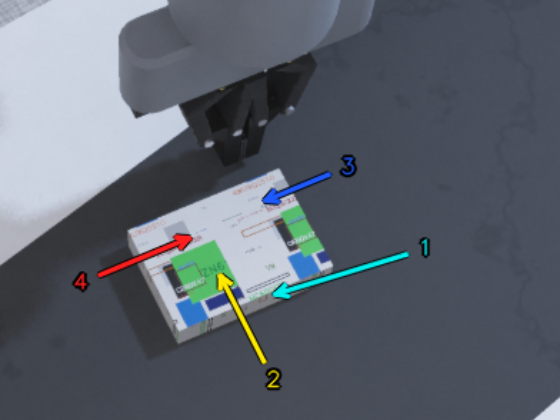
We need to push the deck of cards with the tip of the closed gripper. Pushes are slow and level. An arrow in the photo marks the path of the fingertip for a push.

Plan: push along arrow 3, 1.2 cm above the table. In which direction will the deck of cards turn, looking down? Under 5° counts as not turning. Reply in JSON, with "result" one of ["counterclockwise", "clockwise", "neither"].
{"result": "counterclockwise"}
